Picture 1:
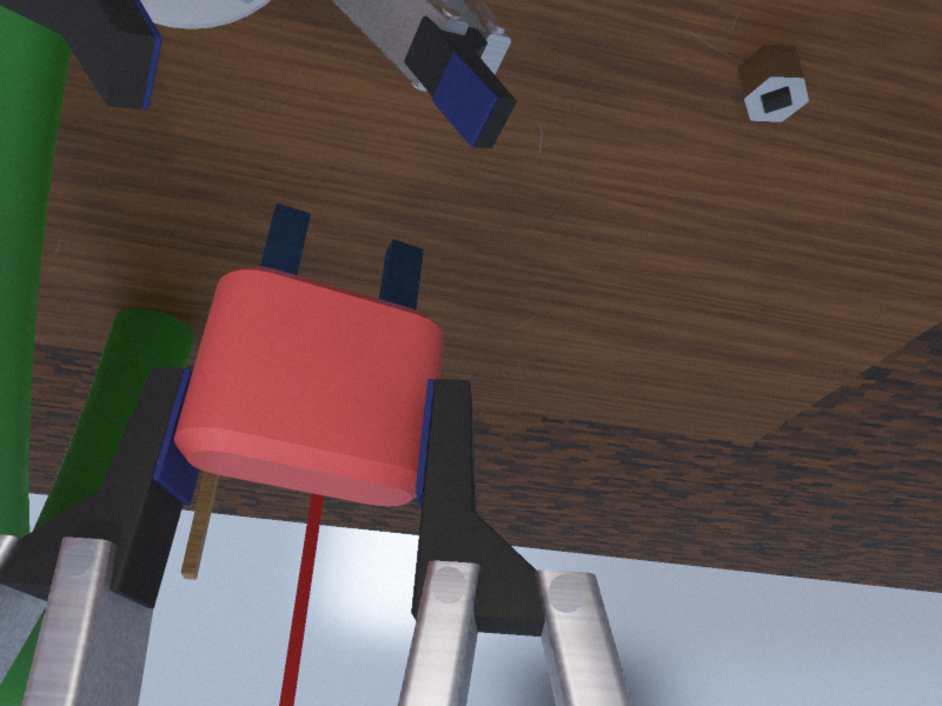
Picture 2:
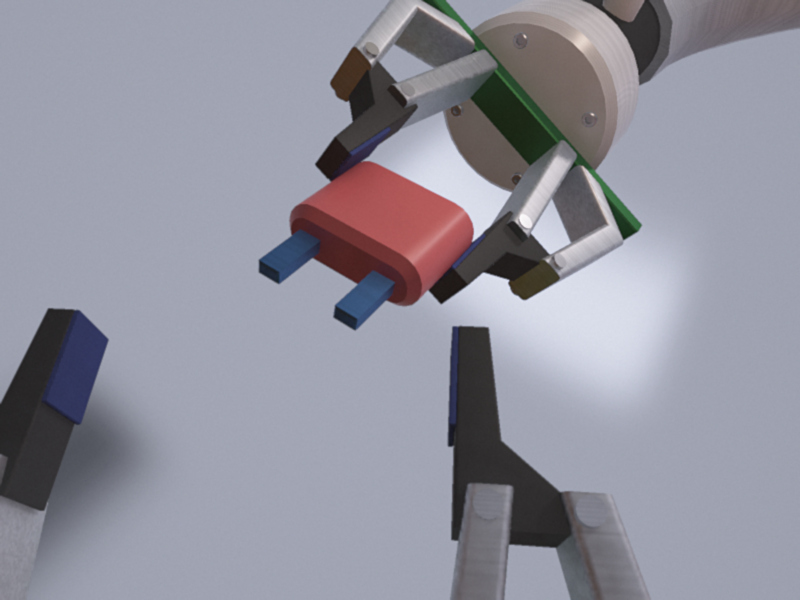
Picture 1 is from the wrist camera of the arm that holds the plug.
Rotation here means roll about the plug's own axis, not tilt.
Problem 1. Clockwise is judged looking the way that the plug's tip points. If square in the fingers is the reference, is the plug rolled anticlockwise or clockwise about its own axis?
clockwise

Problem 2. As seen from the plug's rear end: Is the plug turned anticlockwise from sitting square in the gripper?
no

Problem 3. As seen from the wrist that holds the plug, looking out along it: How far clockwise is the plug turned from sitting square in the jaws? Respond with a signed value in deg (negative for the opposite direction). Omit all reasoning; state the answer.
26

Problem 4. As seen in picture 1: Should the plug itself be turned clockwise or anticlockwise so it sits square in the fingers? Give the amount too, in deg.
anticlockwise, 26°
